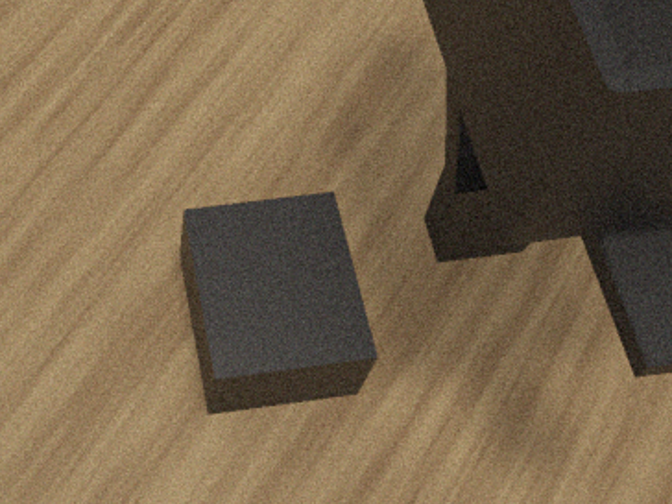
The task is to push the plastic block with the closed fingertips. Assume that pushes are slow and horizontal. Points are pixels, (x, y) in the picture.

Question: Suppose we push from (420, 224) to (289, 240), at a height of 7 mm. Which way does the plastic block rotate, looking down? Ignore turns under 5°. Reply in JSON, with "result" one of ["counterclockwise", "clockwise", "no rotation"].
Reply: {"result": "counterclockwise"}
